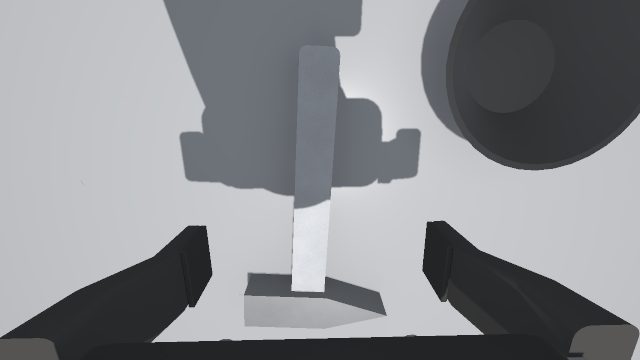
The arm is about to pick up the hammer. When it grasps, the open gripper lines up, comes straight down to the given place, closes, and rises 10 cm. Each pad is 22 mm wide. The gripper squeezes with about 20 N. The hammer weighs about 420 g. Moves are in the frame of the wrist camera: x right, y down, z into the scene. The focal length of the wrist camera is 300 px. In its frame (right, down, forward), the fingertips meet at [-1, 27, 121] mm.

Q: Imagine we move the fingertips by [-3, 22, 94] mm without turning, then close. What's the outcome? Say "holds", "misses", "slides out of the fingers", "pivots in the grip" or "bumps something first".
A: holds

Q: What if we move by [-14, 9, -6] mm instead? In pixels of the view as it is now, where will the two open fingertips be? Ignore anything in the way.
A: [167, 277] and [393, 272]

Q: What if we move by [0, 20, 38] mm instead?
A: [236, 272] and [399, 268]

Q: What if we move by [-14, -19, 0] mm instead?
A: [174, 202] and [388, 198]
